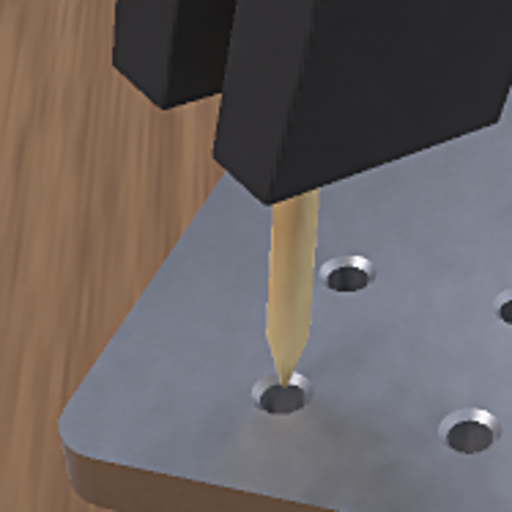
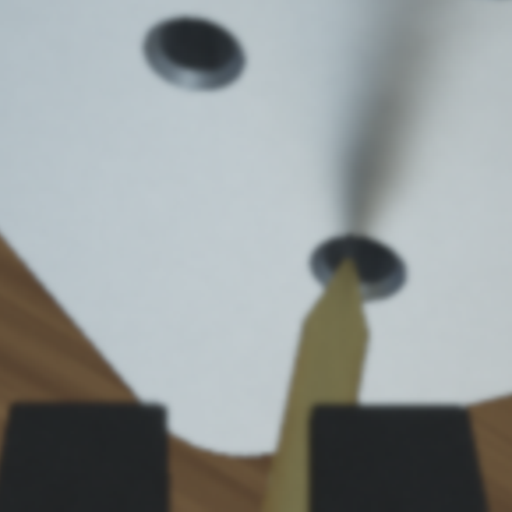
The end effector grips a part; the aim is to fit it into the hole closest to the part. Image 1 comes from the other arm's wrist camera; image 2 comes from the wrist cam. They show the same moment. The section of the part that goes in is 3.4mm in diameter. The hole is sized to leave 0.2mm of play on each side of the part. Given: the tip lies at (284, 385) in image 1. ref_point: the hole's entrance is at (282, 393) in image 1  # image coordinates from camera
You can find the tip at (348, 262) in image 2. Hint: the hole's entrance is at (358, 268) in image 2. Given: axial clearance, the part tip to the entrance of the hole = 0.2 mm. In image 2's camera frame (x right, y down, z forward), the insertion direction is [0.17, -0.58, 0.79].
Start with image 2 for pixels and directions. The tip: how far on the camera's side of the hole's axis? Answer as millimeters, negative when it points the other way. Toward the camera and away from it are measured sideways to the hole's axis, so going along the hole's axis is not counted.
1
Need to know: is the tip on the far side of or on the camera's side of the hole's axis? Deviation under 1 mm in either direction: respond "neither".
neither
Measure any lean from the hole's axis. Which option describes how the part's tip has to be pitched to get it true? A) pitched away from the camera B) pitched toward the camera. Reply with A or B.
B
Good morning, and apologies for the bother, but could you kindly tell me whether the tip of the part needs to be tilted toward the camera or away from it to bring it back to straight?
Toward
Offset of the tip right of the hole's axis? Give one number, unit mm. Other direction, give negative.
0
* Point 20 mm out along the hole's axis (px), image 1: (262, 192)
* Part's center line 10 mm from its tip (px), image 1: (290, 282)
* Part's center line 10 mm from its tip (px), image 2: (322, 402)
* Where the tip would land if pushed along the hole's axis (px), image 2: (349, 259)
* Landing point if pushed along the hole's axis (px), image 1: (284, 387)
